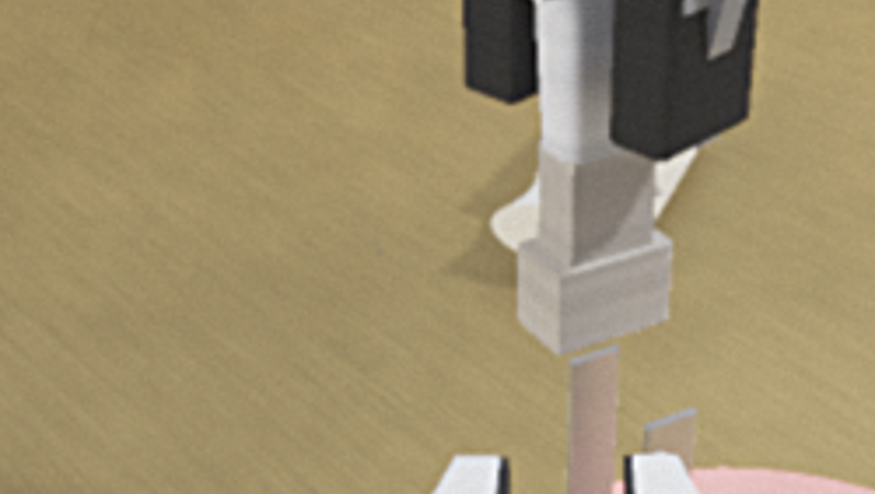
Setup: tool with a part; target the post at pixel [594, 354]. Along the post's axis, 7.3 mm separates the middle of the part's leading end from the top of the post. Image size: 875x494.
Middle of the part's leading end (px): (593, 321)
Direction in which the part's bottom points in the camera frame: [-0.02, 0.83, 0.55]
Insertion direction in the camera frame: [-0.03, 0.83, 0.55]
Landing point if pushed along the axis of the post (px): (591, 386)
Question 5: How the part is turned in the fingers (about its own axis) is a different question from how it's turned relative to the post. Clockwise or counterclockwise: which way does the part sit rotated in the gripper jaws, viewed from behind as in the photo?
Clockwise
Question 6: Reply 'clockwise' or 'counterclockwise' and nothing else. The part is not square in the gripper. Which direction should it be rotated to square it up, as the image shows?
counterclockwise
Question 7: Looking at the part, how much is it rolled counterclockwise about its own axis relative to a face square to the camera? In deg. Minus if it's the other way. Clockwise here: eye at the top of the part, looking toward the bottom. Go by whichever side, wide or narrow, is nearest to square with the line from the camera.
+34.0
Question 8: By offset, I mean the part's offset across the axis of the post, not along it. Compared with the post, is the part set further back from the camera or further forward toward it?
Further forward
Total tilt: 0.1°
